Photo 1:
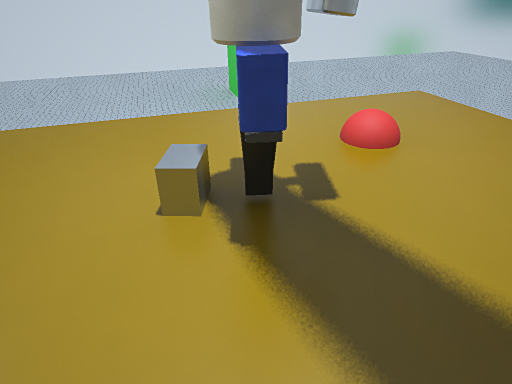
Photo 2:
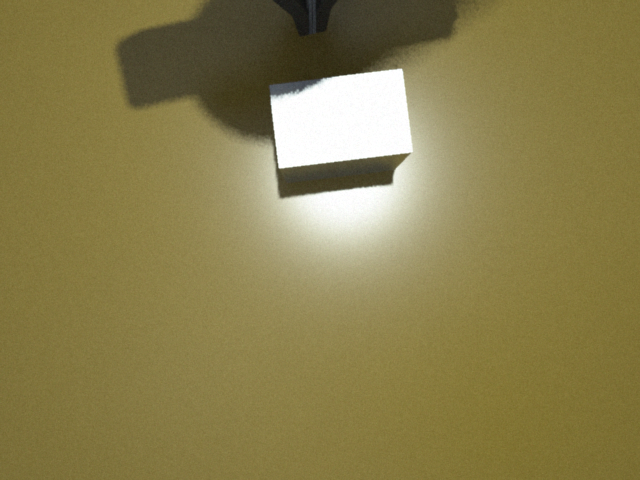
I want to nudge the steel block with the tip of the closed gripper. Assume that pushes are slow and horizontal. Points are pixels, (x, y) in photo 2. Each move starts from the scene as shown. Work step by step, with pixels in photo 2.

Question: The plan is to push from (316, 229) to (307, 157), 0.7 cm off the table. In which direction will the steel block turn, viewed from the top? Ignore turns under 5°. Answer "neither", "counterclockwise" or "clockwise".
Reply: Center of mass: (338, 131)
Looking along the push, its line passes 1.4 cm left of the center of mass.
Pushing on the left turns it clockwise.
Answer: clockwise

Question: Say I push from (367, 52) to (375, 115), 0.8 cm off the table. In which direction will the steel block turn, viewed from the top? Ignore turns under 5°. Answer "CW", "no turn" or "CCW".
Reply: Center of mass: (338, 131)
Looking along the push, its line passes 1.8 cm left of the center of mass.
Pushing on the left turns it clockwise.
Answer: CW
